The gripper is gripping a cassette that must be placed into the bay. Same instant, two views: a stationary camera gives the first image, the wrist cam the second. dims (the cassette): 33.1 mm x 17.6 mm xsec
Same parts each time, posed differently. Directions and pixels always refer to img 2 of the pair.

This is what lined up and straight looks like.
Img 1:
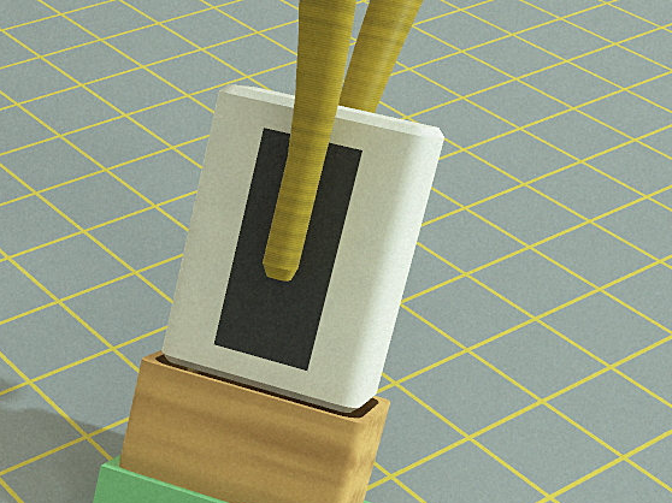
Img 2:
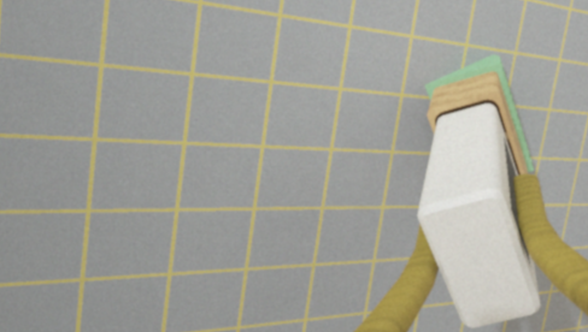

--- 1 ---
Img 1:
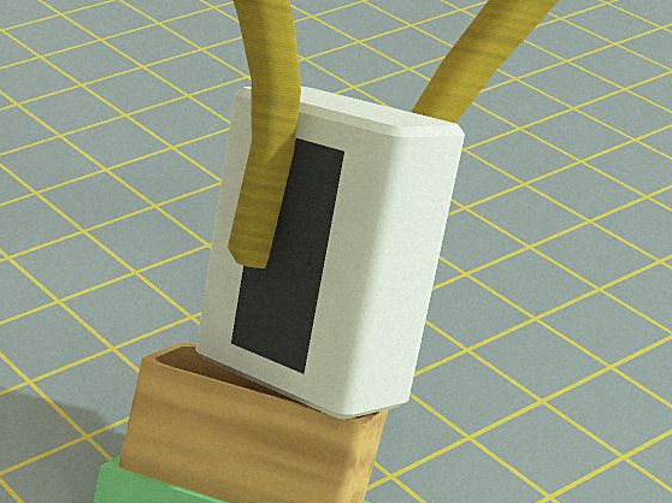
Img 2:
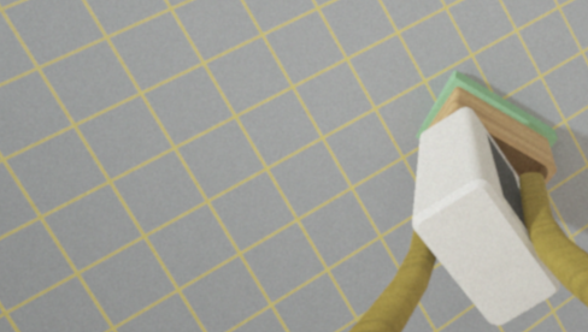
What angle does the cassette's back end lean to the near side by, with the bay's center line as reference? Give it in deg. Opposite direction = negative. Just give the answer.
+4

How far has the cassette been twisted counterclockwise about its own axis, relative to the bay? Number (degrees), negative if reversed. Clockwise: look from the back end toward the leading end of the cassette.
-25

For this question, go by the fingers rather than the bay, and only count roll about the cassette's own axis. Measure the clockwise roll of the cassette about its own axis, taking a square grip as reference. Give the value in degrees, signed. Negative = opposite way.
-15

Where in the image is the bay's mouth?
(487, 166)

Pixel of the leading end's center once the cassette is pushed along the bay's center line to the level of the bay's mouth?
(473, 159)

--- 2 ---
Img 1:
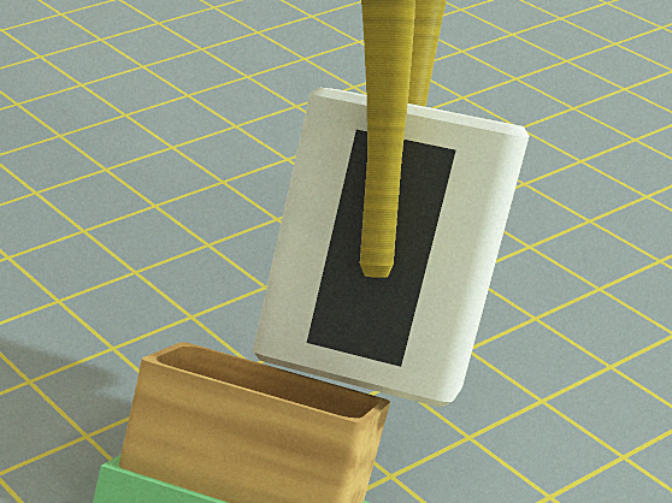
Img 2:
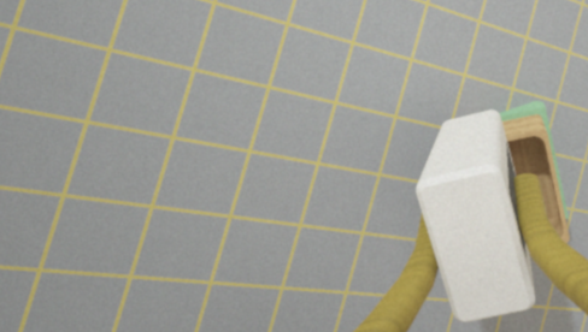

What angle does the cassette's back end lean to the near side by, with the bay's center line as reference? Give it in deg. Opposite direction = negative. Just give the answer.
-1

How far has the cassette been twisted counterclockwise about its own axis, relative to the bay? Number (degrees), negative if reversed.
+2

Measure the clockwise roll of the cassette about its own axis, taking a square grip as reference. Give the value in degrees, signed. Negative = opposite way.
+2

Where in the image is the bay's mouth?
(523, 193)

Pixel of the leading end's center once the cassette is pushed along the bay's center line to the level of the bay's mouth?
(483, 163)
